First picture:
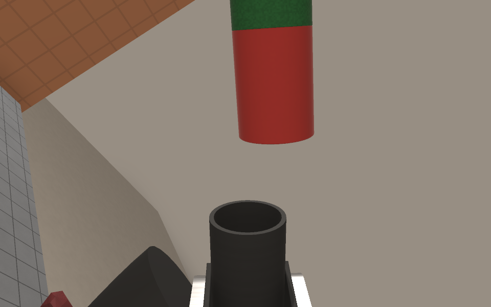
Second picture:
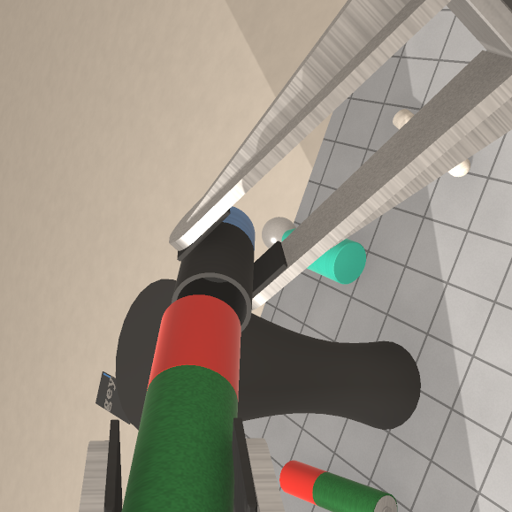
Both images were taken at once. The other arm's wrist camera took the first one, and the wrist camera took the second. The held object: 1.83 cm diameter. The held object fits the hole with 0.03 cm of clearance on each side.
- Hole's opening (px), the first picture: [247, 216]
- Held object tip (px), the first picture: [276, 135]
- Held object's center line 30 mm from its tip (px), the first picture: [270, 6]
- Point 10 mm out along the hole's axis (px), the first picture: [247, 182]
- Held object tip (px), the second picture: [200, 327]
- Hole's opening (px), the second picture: [211, 308]
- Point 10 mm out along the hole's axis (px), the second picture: [208, 328]
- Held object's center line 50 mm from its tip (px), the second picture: [179, 499]
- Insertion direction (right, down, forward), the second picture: [0.13, -0.43, 0.89]
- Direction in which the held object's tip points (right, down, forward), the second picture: [0.12, -0.49, 0.87]
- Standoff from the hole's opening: 24.6 mm
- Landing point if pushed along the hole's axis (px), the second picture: [209, 277]
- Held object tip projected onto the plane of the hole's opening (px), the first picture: [274, 226]
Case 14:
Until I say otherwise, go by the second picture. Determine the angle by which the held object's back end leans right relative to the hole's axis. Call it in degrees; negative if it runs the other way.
+1
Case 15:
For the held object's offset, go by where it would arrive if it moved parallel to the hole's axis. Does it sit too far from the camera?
No.
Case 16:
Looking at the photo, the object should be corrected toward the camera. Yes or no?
No
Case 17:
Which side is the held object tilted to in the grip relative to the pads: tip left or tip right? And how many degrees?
Right, 8 degrees
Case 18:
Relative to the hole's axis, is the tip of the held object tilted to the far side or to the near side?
Near side
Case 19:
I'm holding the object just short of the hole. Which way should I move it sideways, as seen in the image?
Right.
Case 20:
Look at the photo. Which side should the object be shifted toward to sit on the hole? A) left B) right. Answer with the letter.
B
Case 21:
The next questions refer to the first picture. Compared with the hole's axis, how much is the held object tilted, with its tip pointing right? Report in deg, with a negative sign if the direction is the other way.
+3
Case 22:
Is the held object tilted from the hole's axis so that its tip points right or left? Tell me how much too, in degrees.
Right, 3 degrees
